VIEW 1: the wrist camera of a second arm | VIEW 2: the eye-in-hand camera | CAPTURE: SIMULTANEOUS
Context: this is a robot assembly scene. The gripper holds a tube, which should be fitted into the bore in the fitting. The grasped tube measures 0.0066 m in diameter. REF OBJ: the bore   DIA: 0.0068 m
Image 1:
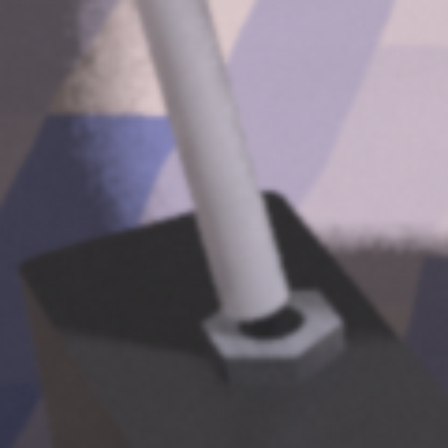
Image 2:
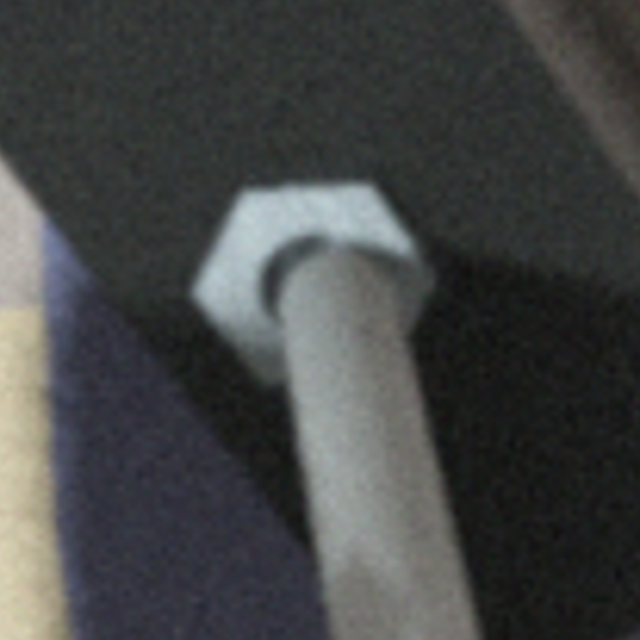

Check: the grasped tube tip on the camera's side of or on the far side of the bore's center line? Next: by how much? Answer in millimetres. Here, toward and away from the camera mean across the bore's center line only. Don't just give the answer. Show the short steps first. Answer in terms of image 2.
Image 2: tip at (336, 303), bore at (315, 286)
Image 1: tip at (255, 300), bore at (271, 323)
Let g be the gap along the axis, d the offset away from image 2's camera, and s the offset to the right in image 2
s ≈ 1.3 mm
In image 2 it looks 0.9 mm out along the axis: 0.41 g + 0.91 d - 0.01 s = 0.9
In image 1 it looks 2.4 mm out along the axis: 0.86 g + 0.47 d + 0.2 s = 2.4
Solving: g = 2.6 mm, d = -0.2 mm
Answer: 0.2 mm to the camera's side
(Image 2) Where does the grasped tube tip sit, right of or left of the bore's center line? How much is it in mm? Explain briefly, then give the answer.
Tip at (336, 303), bore at (315, 286)
Gap along the axis ≈ 2.5 mm
Pushed straight in, it lands at (338, 286)
Its miss has a component of 22.7 px right
Scale that way ≈ 17.13 px/mm
Offset = 22.7 / 17.13 = 1.3 mm
Answer: 1.3 mm right
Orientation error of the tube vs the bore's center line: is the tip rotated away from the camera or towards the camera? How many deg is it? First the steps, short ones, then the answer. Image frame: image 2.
If it were straight, the tube would be seen about 24° from end-on
It's seen about 23° from end-on
Its back end leans 24 - 23 = 1° towards the camera, so its tip points away from the camera
Answer: 1° away
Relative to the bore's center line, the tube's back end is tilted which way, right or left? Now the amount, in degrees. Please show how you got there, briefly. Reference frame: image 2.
Tip at (336, 303)
30 mm back along its center line: (384, 537)
If it were straight, that would be at (316, 551)
The difference has a component of 66.4 px right
At about 20.22 px/mm, that's 66.4 / 20.22 = 3.3 mm
Its back end leans asin(3.3 / 30) = 6° that way, so its tip points left
Answer: 6° right
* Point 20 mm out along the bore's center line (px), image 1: (246, 143)
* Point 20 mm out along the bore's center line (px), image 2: (300, 439)
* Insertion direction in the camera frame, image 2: [-0.04, -0.40, 0.91]
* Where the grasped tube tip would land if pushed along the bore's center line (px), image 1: (258, 323)
